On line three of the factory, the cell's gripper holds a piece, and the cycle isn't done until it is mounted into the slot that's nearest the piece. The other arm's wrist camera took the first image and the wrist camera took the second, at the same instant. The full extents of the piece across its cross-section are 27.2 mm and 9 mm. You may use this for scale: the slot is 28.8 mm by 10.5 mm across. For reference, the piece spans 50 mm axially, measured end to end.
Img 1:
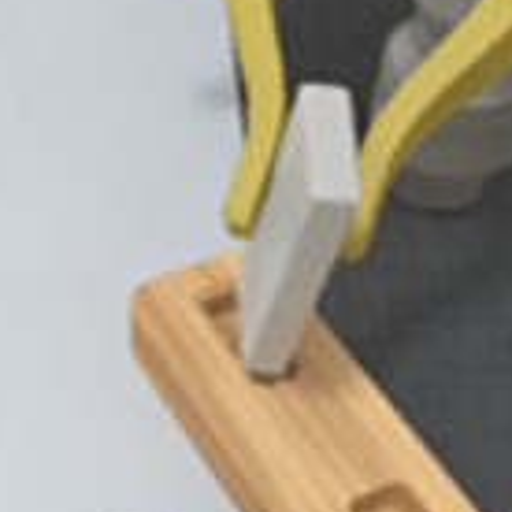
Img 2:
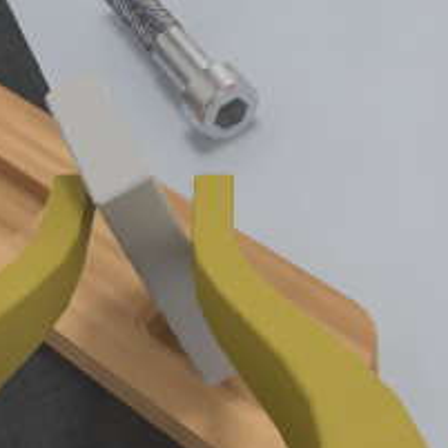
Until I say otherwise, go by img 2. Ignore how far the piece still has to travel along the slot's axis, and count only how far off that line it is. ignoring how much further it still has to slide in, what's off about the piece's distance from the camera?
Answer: it's too far
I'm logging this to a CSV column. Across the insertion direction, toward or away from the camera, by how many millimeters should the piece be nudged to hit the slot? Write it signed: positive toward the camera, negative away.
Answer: 2.2
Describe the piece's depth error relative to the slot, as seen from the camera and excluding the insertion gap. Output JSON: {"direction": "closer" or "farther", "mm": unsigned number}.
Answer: {"direction": "farther", "mm": 2.2}
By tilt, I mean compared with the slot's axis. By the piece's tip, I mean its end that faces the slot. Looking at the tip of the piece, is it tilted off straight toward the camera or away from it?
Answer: Toward
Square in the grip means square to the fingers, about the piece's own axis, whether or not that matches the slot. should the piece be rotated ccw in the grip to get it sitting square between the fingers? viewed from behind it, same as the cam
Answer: no
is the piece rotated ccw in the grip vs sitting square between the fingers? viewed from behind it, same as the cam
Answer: yes
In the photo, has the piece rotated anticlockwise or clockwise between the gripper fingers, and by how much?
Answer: It has rotated 24° anticlockwise between the fingers.
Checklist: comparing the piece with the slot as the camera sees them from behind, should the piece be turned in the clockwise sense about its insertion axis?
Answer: No
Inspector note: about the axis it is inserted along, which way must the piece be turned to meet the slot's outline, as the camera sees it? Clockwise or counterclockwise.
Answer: counterclockwise
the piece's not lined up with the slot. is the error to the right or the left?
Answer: to the left
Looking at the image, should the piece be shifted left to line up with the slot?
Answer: No
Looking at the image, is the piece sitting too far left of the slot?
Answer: Yes
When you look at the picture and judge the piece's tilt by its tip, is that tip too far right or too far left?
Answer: The tip is too far right.
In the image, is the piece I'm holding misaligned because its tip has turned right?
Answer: Yes
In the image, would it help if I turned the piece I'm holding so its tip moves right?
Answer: No
